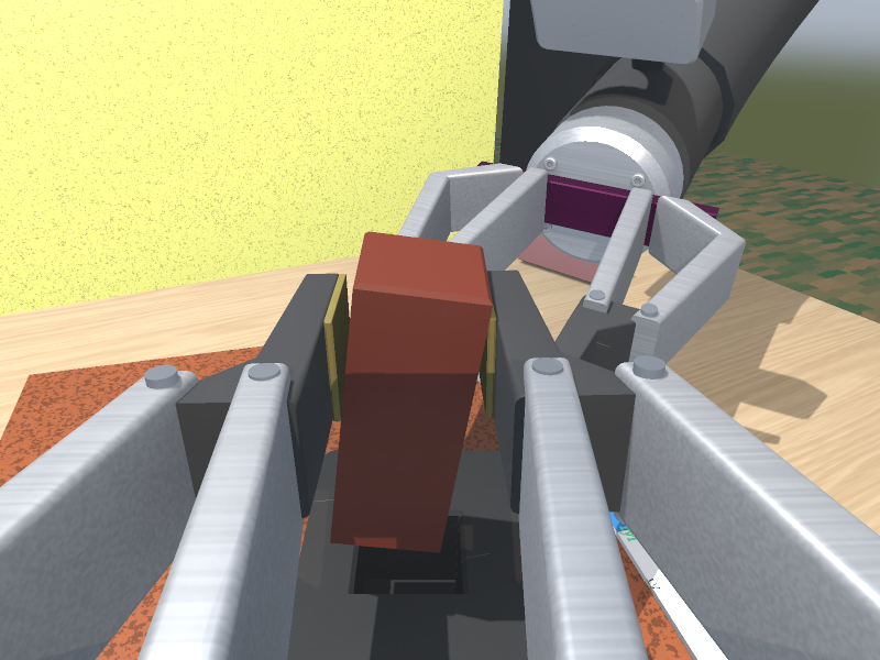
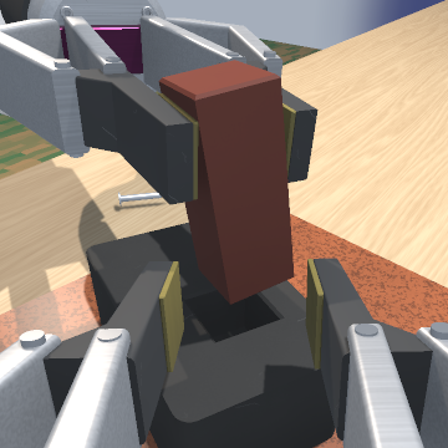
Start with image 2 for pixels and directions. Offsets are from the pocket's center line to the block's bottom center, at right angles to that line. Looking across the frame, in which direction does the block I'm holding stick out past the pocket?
To the right.
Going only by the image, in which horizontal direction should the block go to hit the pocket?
Leftward
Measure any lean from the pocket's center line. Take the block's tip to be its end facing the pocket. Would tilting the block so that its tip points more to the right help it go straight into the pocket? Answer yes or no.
no
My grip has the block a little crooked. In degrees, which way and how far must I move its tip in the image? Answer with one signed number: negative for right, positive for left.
7.9°
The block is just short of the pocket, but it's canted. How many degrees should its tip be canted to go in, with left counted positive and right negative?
+7.9°
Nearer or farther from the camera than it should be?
farther
